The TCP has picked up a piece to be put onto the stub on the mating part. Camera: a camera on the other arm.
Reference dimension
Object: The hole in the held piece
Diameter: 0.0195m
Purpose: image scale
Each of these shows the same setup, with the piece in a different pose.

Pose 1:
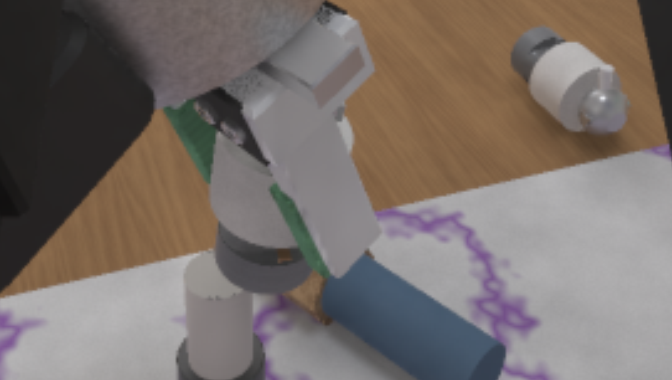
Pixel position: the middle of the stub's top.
(218, 273)

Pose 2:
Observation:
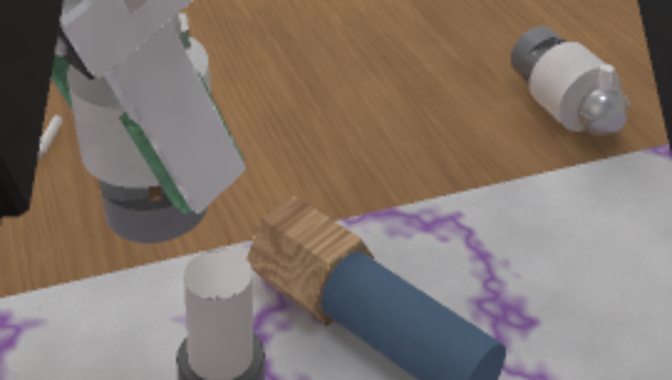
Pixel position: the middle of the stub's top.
(218, 273)

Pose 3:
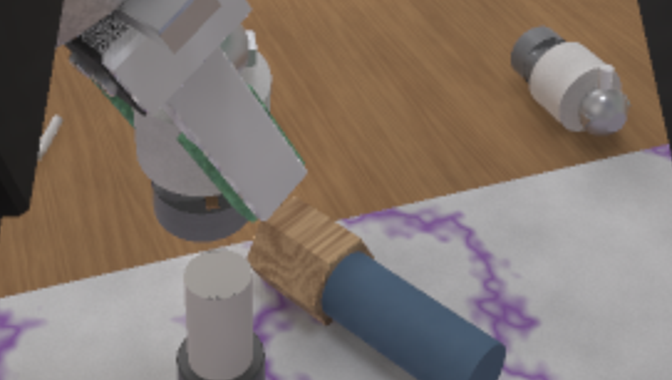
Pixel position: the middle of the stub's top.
(218, 273)

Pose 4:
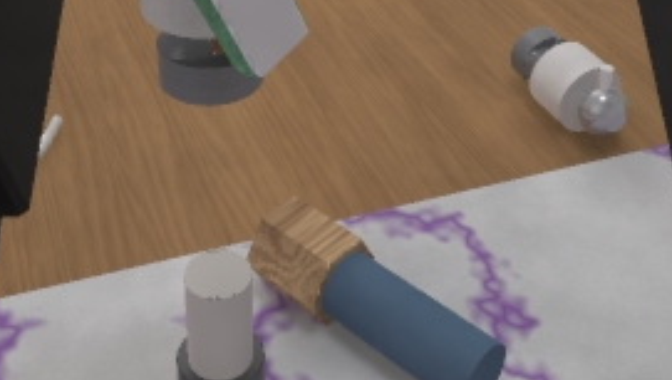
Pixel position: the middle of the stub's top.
(218, 273)

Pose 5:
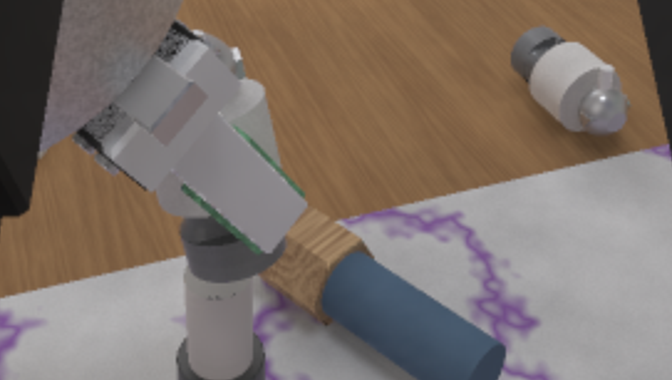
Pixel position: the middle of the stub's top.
(218, 273)
